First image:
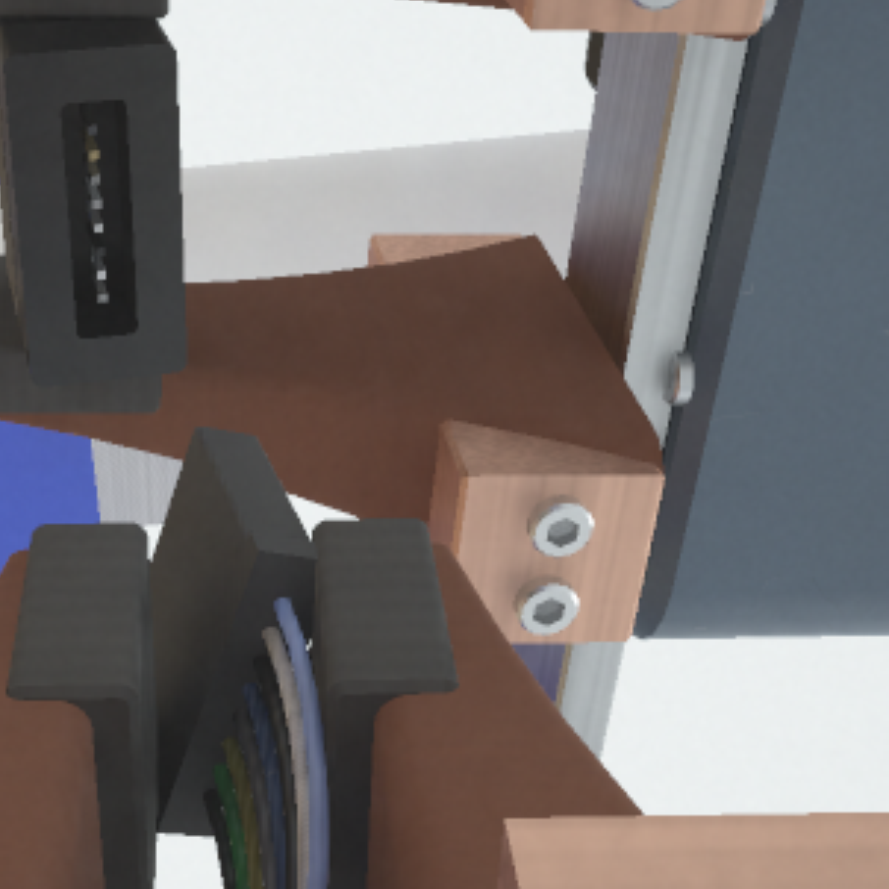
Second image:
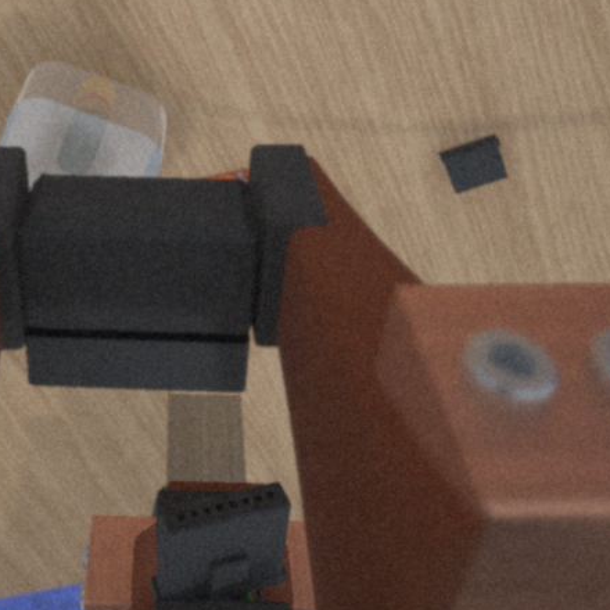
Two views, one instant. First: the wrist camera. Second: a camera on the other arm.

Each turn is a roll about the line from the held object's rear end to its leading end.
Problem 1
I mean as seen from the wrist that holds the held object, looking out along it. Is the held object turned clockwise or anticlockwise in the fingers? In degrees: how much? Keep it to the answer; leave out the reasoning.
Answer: 18.5° clockwise

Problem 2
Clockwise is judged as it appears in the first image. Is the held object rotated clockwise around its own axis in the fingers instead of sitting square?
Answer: Yes

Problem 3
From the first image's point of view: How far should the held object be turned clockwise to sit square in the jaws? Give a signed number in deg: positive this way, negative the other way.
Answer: -18.5

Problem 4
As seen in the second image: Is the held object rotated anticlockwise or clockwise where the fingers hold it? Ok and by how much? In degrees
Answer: 18.5° anticlockwise

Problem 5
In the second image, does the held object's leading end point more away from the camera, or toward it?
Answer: Toward
